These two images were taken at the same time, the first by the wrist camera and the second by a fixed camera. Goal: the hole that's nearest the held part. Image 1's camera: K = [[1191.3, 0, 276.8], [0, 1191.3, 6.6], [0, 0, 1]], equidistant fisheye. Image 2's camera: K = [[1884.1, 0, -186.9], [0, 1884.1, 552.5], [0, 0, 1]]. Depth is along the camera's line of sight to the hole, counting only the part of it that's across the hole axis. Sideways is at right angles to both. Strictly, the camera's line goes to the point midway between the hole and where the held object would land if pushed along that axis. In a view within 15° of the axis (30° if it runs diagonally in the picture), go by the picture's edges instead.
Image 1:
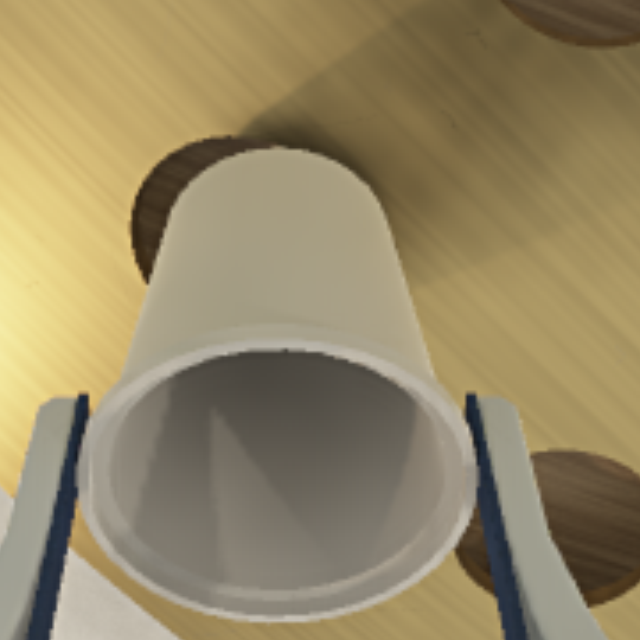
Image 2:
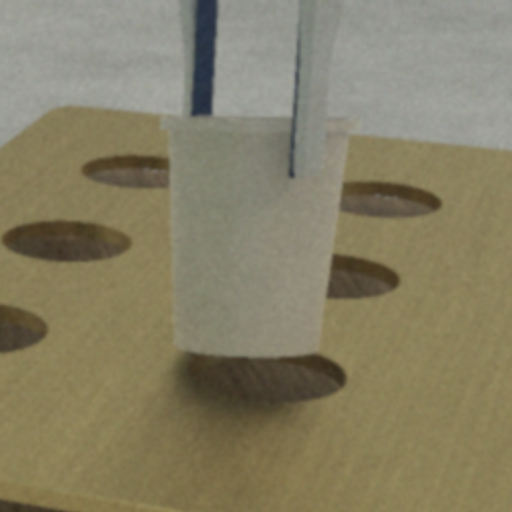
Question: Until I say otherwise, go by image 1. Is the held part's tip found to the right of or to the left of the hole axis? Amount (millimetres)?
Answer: Right, 3.5 mm

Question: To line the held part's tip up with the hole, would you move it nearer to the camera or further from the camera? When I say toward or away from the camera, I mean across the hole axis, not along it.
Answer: Further

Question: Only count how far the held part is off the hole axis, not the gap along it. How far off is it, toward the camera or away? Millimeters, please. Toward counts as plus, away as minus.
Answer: +3.9 mm

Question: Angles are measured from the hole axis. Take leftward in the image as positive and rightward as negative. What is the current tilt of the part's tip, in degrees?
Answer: 14°

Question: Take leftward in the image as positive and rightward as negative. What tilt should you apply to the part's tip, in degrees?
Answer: -14°
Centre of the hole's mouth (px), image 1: (242, 246)
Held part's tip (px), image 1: (277, 247)
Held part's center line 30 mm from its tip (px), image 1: (277, 422)
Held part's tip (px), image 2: (245, 347)
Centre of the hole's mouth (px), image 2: (267, 371)
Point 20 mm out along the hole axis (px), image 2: (279, 264)
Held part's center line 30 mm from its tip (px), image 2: (255, 175)
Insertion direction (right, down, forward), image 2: [0.01, 0.88, 0.47]
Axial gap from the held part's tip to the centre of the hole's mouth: 3.2 mm
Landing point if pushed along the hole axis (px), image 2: (243, 363)
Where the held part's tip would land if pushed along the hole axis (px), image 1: (283, 235)
